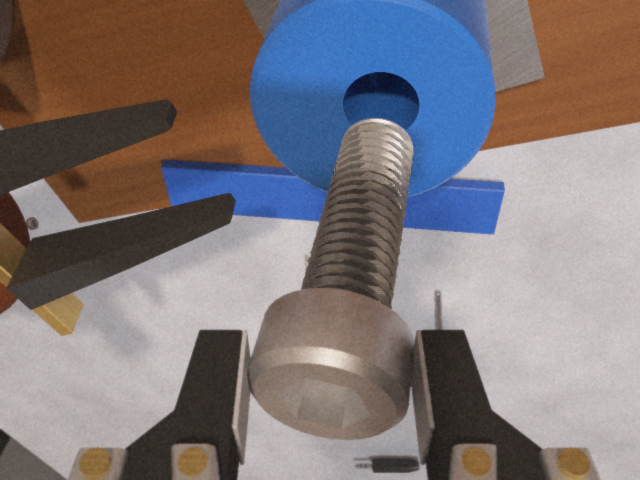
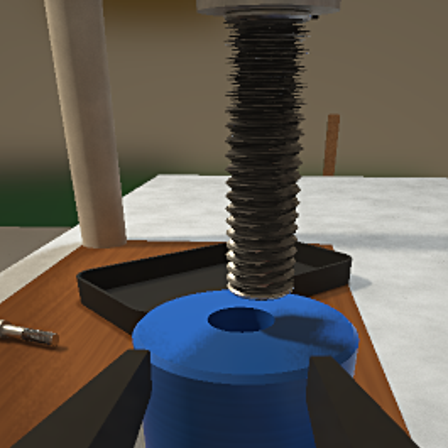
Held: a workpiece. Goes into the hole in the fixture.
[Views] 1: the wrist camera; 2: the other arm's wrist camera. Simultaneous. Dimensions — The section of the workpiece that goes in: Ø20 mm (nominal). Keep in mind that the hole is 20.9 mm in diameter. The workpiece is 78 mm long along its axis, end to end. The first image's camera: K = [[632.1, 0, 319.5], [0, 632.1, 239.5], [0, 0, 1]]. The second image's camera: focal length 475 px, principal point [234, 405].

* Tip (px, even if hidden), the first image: [377, 146]
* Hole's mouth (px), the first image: [380, 105]
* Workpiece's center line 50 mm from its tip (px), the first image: [347, 288]
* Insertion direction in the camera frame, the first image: [0.13, -0.71, 0.69]
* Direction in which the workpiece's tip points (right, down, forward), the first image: [0.19, -0.71, 0.68]
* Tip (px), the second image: [260, 288]
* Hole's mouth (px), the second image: [241, 319]
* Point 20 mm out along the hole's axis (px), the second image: [241, 253]
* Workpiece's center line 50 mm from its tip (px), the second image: [265, 83]
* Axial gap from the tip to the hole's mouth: 10.5 mm
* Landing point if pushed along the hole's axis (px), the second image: [259, 321]
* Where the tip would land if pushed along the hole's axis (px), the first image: [380, 123]
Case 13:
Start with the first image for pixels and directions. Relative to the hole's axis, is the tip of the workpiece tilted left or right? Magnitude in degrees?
Right, 3.3°
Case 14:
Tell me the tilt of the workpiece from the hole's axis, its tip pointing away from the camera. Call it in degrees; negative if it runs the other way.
-1.1
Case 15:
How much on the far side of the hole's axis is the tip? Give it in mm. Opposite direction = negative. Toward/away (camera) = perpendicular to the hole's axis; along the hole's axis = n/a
5.9
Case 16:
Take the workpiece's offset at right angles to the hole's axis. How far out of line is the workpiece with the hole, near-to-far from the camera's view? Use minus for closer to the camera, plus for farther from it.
+5.9 mm
